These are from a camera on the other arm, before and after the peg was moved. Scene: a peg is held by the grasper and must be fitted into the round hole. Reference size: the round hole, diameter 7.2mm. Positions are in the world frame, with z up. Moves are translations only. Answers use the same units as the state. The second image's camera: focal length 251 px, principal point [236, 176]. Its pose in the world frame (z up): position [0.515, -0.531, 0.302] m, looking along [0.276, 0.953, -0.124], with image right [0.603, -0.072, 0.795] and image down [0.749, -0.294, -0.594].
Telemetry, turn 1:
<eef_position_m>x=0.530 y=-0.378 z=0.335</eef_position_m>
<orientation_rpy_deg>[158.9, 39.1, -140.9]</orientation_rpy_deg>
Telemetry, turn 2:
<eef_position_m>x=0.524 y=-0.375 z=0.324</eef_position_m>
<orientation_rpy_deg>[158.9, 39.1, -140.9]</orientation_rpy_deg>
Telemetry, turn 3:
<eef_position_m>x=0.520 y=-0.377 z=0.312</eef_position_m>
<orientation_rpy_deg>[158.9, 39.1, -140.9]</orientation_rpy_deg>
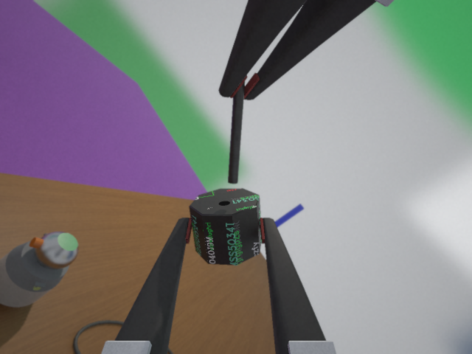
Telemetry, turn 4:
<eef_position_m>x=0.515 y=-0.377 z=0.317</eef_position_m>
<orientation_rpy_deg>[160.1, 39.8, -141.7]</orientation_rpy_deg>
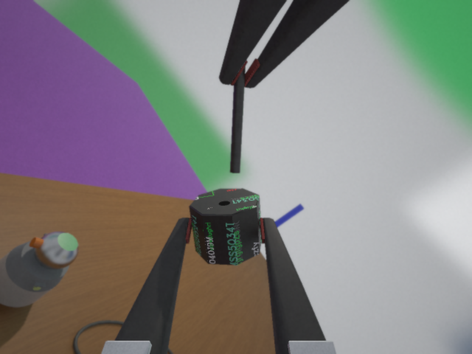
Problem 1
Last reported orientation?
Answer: [160.1, 39.8, -141.7]

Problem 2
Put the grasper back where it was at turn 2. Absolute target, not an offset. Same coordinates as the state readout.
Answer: x=0.524 y=-0.375 z=0.324
